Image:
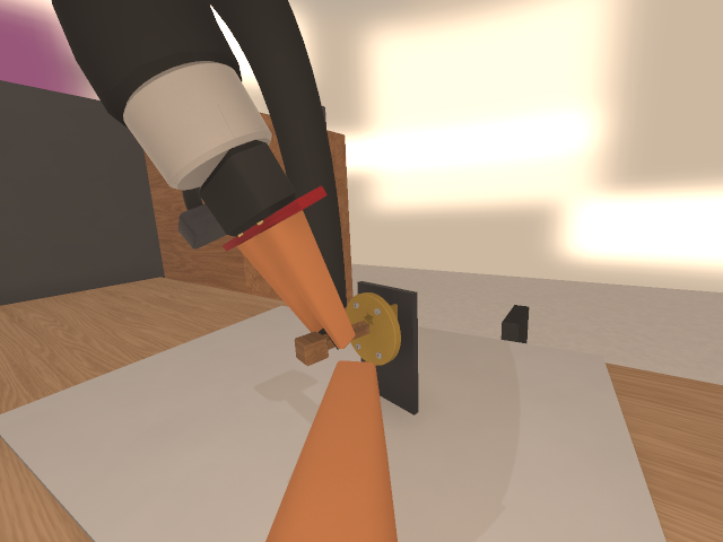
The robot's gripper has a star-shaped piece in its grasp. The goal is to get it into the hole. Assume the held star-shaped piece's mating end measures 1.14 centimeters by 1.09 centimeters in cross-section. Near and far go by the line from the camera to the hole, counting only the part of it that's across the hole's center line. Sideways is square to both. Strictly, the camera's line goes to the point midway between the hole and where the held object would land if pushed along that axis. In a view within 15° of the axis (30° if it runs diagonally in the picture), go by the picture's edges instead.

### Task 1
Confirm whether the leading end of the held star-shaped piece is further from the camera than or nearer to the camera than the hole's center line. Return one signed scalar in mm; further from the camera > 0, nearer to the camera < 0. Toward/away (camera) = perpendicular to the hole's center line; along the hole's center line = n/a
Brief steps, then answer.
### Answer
Tip at (366, 327), hole at (368, 319)
Gap along the axis ≈ 3.2 mm
Pushed straight in, it lands at (369, 326)
Its miss has a component of 1.9 px further from the camera
Scale that way ≈ 0.79 px/mm
Offset = 1.9 / 0.79 = 2.4 mm
Answer: 2.4
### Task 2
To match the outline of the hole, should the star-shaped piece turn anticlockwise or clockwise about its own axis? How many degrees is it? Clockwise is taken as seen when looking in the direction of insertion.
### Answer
Hard to tell from this view: somewhere between 14° clockwise and 15° anticlockwise. A closer look or another angle would help.
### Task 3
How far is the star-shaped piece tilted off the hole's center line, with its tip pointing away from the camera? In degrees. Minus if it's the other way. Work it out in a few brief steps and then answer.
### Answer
Tip at (366, 327)
50 mm back along its center line: (311, 348)
If it were straight, that would be at (313, 346)
The difference has a component of 2.3 px further from the camera
At about 0.7 px/mm, that's 2.3 / 0.7 = 3.3 mm
Its back end leans asin(3.3 / 50) = 4° that way, so its tip points nearer to the camera
Answer: -4
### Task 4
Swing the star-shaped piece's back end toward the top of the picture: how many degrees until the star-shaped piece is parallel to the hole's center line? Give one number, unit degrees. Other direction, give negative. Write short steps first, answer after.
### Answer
Tip at (366, 327)
50 mm back along its center line: (311, 348)
If it were straight, that would be at (313, 346)
The difference has a component of 0.5 px toward the bottom of the picture
At about 1.45 px/mm, that's 0.5 / 1.45 = 0.3 mm
Its back end leans asin(0.3 / 50) = 0° that way
Answer: 0
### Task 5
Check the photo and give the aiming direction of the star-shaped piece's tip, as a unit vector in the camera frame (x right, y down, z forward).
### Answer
[0.78, -0.19, 0.60]
